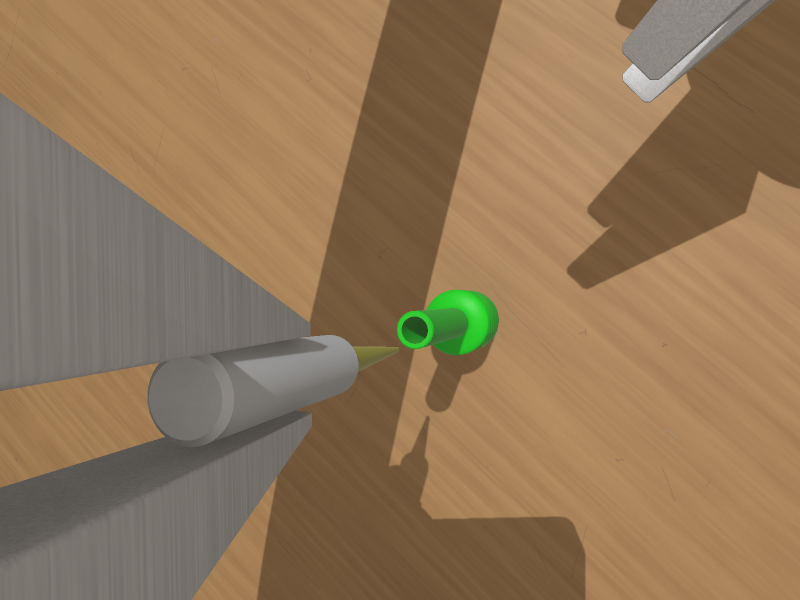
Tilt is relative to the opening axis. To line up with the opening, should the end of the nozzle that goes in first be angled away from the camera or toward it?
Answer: toward

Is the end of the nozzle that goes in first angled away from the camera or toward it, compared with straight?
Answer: away

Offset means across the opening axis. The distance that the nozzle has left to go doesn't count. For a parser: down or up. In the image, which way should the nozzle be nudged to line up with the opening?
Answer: up

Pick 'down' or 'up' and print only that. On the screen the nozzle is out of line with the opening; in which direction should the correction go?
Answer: up

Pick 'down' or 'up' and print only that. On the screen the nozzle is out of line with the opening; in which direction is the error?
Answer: down

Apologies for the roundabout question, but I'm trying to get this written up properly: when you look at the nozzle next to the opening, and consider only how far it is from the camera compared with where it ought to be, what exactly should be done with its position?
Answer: Move it closer to the camera

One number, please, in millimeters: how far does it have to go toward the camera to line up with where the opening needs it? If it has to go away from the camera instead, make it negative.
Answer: +4.5 mm
